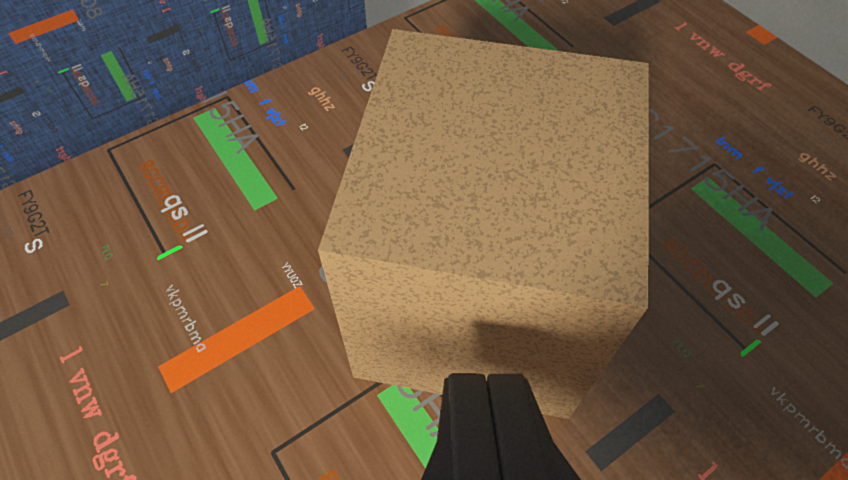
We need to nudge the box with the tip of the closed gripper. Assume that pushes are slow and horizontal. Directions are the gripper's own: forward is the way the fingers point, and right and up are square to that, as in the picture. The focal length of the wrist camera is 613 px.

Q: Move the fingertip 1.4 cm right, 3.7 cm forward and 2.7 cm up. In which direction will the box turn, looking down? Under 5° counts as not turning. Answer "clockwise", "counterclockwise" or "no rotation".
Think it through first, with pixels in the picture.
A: The push goes from (483, 417) to (527, 251).
In the picture, it goes mostly up.
The center of mass is at (486, 236). Projected to the push's height, it's at (494, 182).
The push's line passes right of the center of mass.
Pushing up, right of the center of mass, turns it counterclockwise.
Answer: counterclockwise

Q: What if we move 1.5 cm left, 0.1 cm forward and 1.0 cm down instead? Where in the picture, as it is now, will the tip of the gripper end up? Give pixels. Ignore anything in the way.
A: (421, 448)

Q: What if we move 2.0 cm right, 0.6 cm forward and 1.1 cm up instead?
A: (568, 364)
